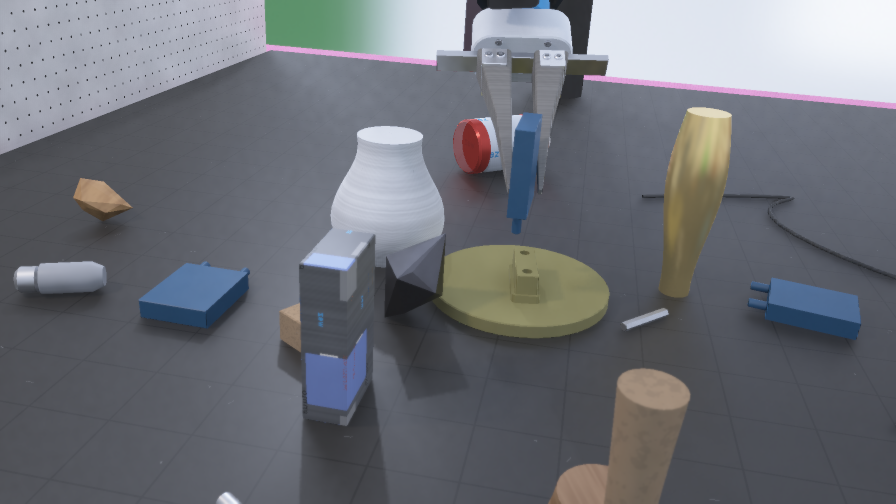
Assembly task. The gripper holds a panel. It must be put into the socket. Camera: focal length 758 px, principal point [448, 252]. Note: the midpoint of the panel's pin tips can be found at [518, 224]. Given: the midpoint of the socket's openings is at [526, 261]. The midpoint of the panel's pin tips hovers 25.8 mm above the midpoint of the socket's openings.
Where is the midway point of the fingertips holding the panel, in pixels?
[525, 191]

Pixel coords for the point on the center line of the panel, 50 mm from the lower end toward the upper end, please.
[526, 146]

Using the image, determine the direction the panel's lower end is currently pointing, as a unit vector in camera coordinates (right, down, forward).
[-0.06, 0.91, 0.41]

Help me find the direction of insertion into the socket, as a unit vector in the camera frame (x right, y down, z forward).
[-0.06, 0.91, 0.41]

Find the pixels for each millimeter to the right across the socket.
1.6

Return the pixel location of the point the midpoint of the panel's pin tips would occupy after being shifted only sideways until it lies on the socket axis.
[530, 224]

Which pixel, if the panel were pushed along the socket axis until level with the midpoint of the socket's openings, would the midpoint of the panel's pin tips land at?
[514, 262]

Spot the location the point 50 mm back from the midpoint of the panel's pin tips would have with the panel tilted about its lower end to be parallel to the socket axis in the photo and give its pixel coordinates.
[526, 146]

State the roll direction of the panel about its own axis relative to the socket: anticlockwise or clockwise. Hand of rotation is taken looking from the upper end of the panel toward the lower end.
clockwise

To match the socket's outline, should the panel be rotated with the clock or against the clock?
against

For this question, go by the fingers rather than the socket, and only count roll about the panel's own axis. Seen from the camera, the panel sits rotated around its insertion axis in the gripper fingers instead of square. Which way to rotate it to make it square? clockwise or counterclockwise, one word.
counterclockwise

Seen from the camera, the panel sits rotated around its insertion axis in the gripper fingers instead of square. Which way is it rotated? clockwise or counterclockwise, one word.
clockwise

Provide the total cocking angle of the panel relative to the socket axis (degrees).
0°
